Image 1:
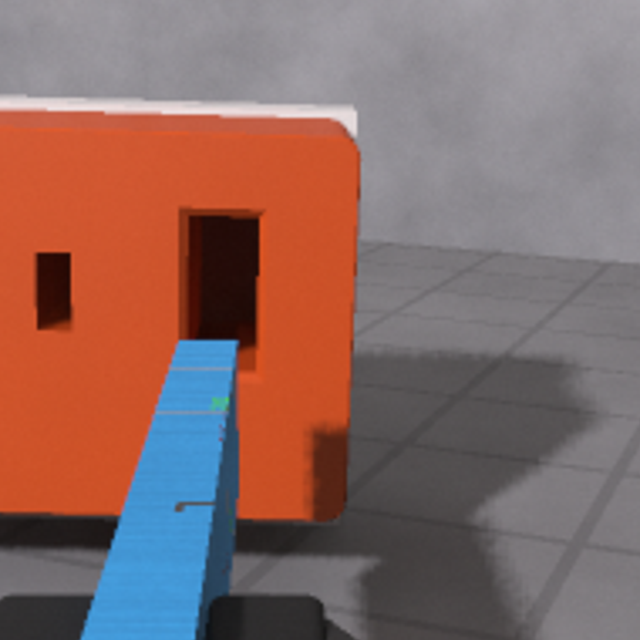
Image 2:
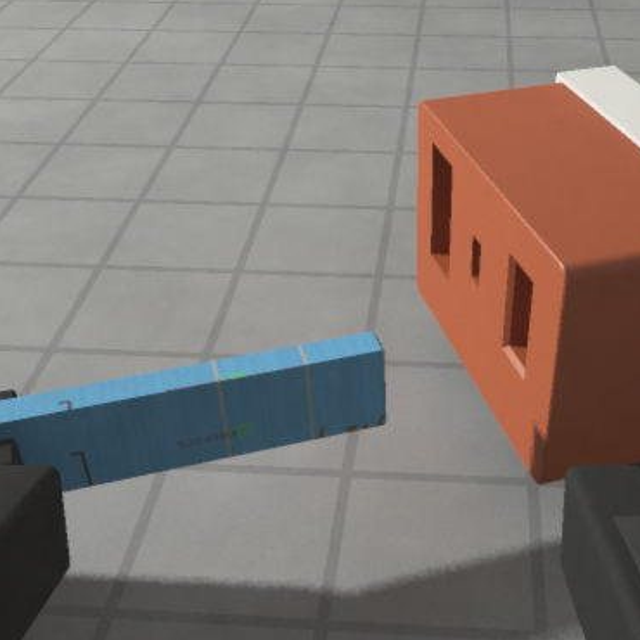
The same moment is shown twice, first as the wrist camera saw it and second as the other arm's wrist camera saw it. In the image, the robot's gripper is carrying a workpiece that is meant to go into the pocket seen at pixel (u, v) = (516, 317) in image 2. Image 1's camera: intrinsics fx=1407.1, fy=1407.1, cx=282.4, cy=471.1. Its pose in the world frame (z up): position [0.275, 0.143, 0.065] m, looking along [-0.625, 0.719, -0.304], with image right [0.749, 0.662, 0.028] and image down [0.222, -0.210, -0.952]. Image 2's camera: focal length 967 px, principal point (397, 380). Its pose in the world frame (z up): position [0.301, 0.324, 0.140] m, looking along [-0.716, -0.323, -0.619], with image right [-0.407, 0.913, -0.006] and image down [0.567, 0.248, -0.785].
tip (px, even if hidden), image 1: (209, 416)
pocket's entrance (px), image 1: (222, 296)
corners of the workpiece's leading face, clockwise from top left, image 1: (183, 343), (232, 343), (234, 486), (186, 486)
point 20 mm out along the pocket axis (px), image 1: (215, 327)
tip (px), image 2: (381, 378)
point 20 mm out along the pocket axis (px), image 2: (423, 335)
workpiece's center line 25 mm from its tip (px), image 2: (258, 402)
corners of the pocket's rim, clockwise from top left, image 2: (511, 259), (530, 284), (522, 373), (504, 346)
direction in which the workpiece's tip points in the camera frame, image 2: [0.95, -0.19, 0.23]
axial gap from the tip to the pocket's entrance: 29 mm
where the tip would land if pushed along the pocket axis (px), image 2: (513, 352)
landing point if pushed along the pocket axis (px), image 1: (219, 360)

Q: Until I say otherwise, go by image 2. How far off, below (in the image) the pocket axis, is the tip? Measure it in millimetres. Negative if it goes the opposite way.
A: +7

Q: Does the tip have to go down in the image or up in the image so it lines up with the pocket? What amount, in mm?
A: 7 mm up

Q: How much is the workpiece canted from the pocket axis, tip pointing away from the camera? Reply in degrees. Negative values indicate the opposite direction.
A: 0.0

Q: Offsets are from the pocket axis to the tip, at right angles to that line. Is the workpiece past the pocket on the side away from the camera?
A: Yes

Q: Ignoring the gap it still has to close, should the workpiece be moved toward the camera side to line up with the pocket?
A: Yes

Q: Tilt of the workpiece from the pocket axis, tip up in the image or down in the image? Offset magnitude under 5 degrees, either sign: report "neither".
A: neither

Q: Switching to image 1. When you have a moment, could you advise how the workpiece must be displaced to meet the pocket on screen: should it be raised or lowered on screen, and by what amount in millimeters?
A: Raised, 9 mm

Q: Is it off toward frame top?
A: No
